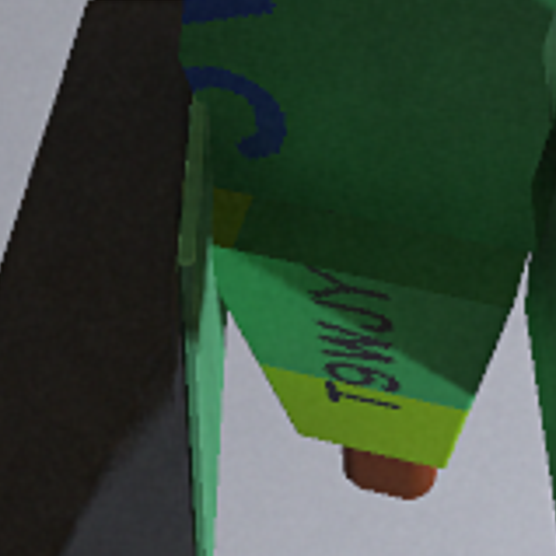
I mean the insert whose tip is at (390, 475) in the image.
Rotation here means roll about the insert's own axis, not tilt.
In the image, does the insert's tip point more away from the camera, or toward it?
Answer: Away
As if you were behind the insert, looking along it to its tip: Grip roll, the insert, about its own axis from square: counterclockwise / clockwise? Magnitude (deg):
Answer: 17° clockwise
